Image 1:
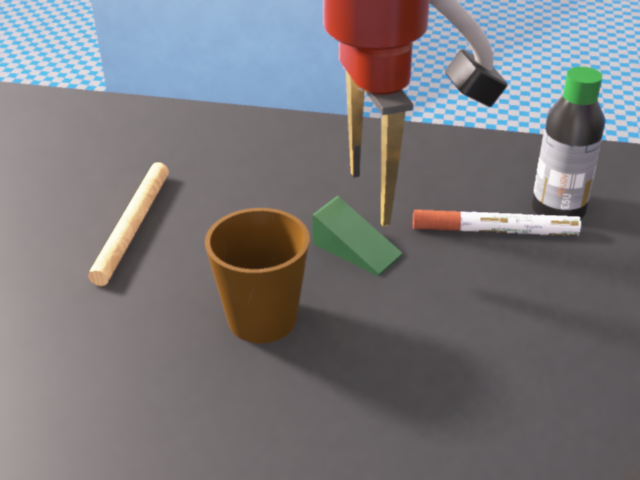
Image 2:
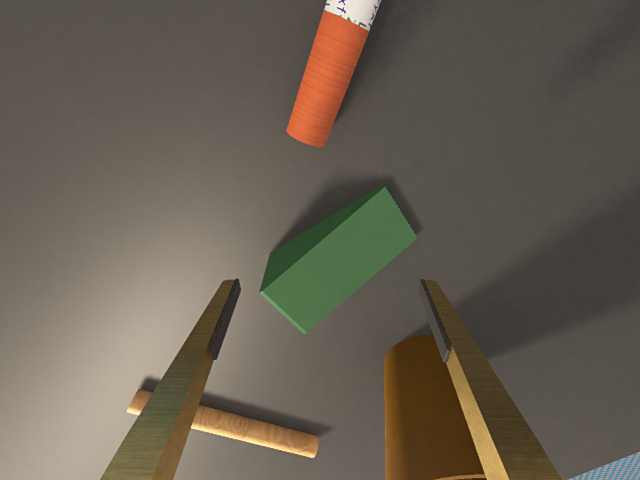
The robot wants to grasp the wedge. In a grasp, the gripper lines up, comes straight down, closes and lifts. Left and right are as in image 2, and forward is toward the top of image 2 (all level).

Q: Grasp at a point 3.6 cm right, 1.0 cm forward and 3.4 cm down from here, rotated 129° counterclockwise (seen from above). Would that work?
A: No
